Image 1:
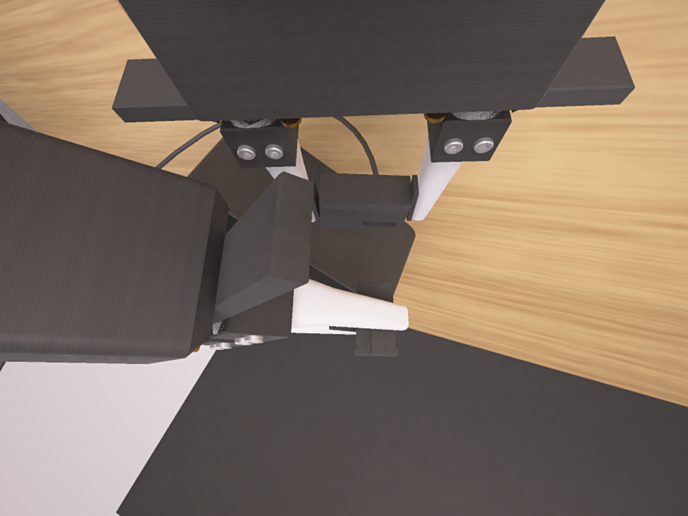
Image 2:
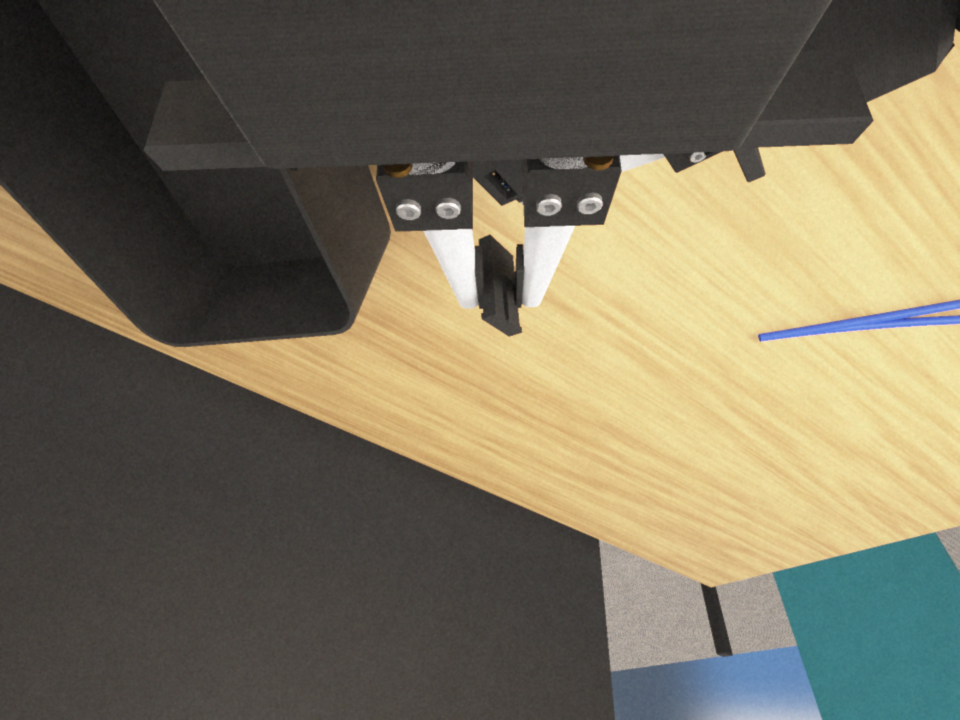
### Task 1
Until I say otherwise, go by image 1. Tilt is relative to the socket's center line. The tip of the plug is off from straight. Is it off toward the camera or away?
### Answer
away

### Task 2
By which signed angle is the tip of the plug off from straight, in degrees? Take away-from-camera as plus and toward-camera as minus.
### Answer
+4°

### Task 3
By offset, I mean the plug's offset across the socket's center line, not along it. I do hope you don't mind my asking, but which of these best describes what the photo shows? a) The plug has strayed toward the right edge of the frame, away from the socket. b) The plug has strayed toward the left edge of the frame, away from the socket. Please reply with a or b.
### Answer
b

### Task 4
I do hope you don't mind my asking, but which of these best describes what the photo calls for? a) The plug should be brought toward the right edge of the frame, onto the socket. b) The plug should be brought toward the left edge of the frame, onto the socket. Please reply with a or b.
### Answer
a

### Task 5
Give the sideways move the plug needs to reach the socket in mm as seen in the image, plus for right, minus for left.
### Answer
+2.9 mm

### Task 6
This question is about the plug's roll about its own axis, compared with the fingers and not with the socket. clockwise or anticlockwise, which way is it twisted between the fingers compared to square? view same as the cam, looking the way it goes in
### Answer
anticlockwise
